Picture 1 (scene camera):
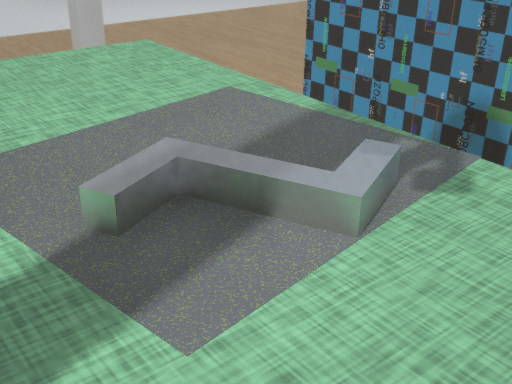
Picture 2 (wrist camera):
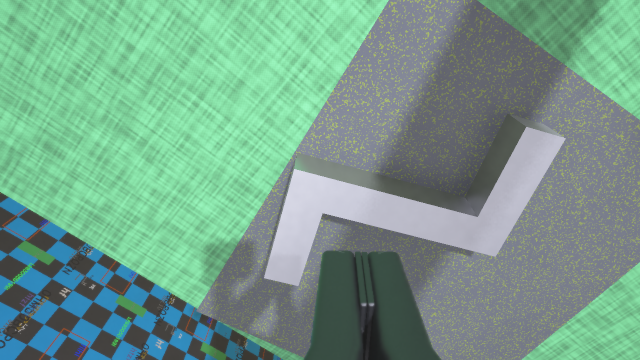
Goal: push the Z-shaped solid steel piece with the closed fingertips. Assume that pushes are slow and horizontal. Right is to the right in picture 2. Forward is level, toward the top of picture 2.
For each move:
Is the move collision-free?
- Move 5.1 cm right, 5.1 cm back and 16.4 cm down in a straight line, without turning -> No
